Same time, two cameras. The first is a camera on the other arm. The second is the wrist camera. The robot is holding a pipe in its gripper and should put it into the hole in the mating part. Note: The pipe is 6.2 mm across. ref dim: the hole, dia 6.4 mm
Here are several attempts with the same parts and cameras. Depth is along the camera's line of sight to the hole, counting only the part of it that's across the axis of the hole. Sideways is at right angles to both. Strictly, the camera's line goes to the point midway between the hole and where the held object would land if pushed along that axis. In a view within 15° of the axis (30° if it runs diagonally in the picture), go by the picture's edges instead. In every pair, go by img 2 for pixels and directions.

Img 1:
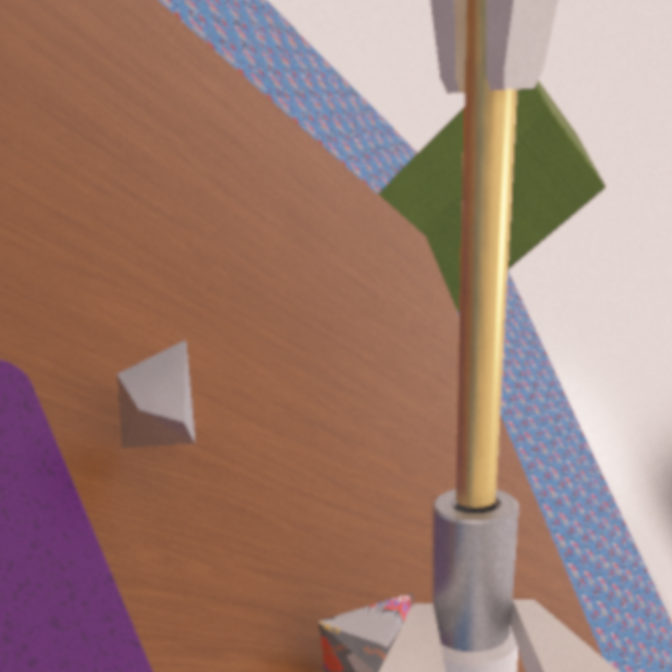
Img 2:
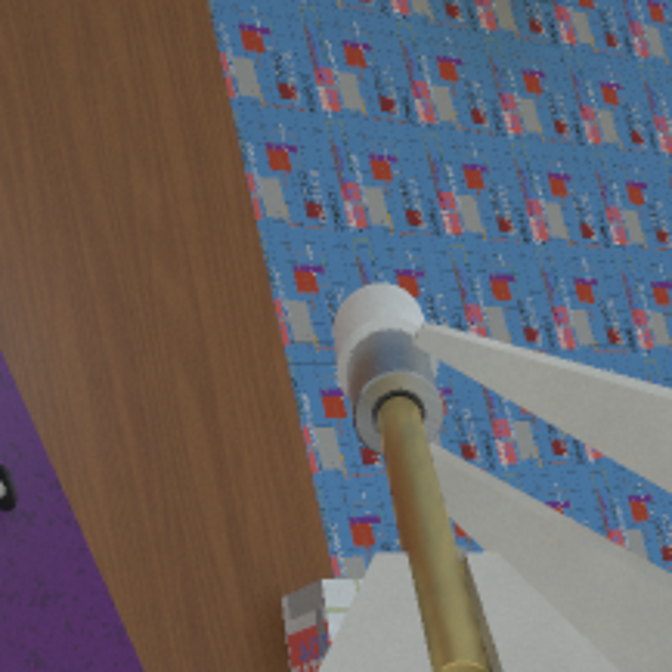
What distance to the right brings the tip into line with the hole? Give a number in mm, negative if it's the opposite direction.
0.0

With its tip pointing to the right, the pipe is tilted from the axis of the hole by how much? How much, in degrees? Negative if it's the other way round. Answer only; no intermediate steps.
0

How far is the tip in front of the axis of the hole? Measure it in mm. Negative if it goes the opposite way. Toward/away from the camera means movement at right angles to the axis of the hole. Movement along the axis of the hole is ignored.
0.0

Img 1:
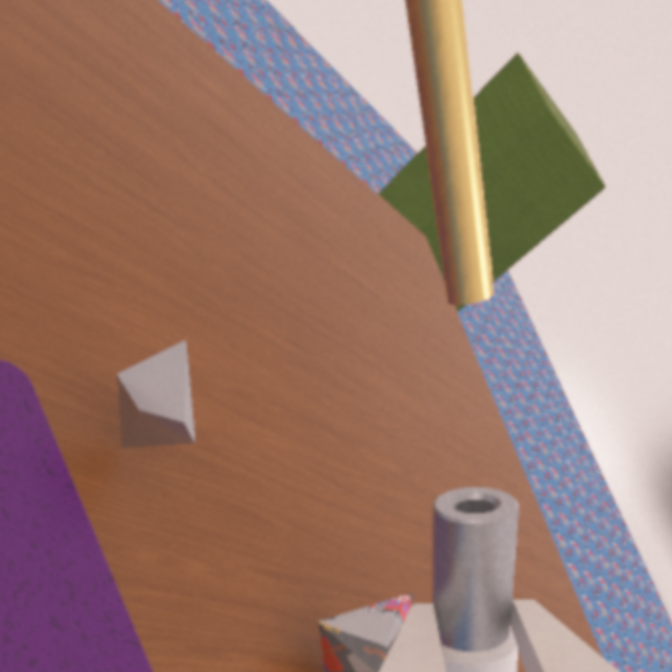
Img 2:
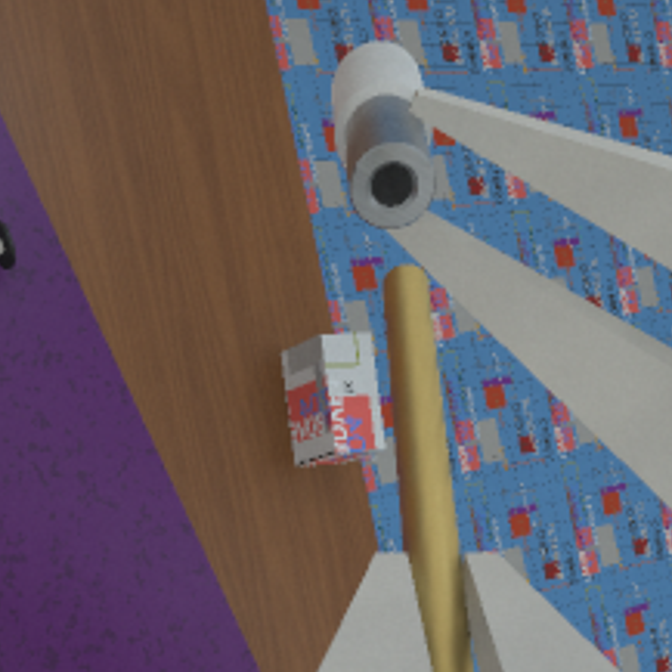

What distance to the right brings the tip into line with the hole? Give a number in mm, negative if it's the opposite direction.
+0.4

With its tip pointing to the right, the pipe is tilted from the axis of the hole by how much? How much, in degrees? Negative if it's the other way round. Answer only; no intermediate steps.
+2

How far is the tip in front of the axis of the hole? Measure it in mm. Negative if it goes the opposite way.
-2.0

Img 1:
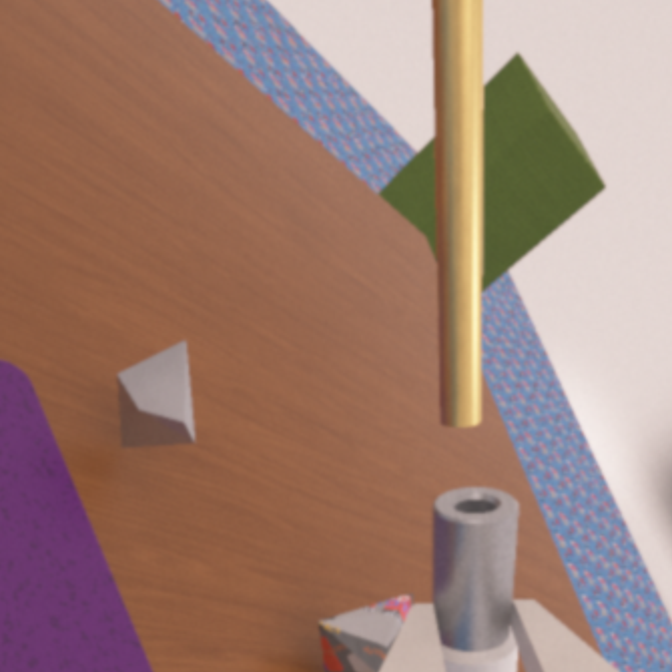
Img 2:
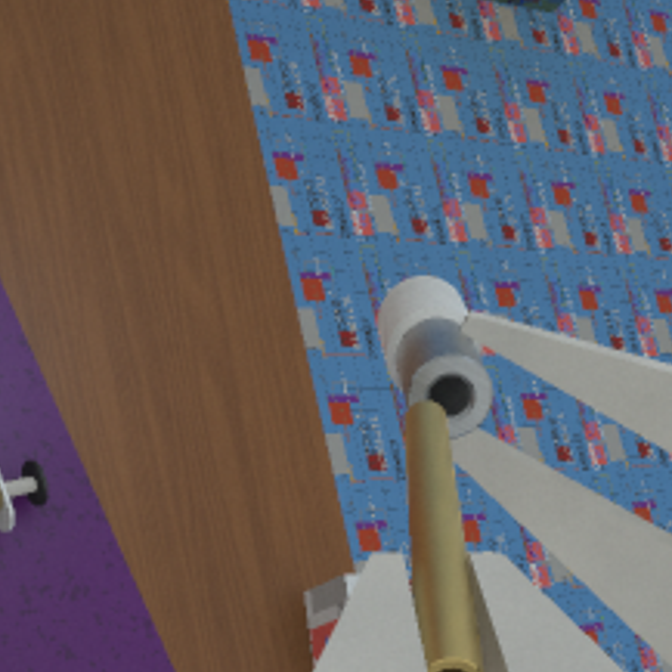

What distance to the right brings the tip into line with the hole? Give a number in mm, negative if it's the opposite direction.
+4.4

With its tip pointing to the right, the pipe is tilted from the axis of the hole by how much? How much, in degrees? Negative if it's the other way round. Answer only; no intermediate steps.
+3

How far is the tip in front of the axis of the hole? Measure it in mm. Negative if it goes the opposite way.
+1.8

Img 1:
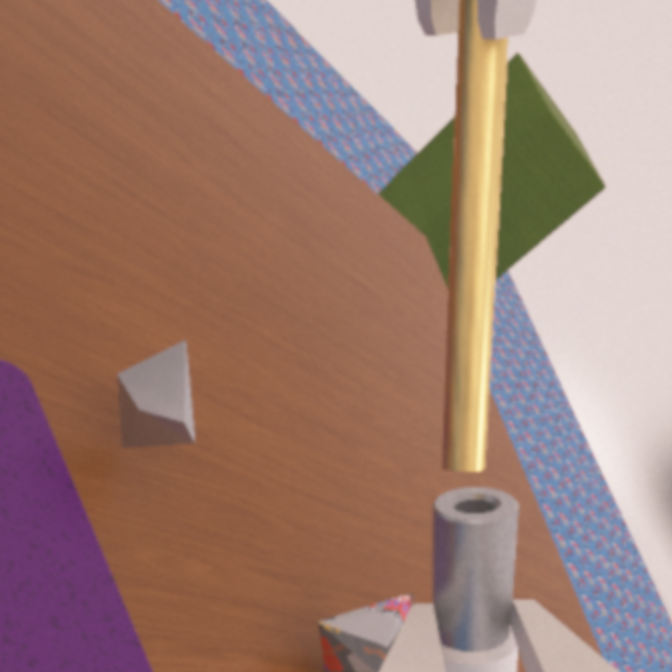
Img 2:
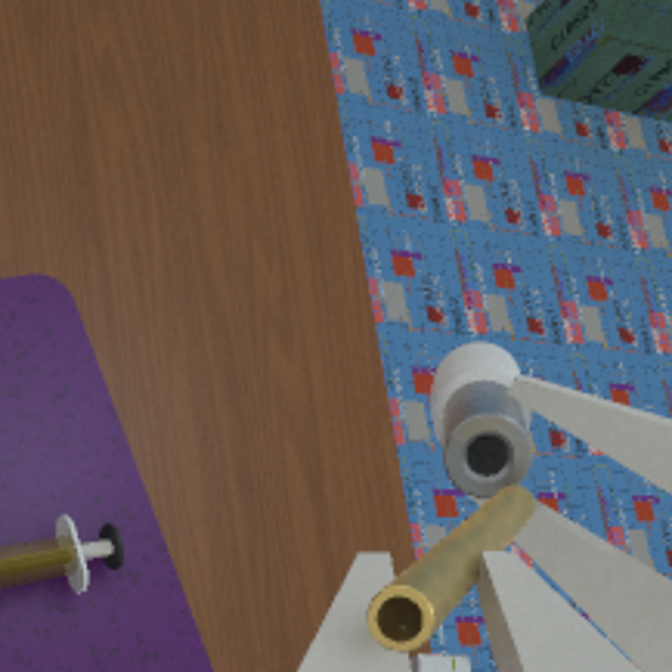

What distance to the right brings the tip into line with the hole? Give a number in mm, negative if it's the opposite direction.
-2.5

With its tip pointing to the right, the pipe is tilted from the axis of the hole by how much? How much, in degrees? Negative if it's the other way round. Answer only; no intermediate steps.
+9

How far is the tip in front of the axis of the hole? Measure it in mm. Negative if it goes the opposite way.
-5.9
